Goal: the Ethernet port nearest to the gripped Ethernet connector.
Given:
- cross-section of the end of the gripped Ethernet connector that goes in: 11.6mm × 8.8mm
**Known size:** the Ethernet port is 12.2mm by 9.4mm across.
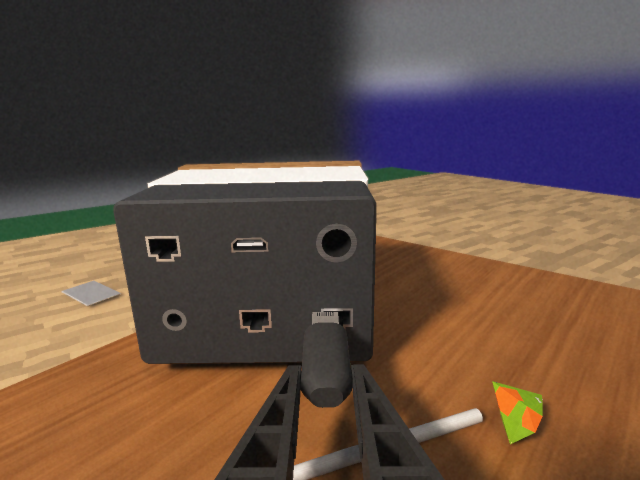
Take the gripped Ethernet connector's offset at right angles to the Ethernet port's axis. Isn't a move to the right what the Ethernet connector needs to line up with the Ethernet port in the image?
Yes
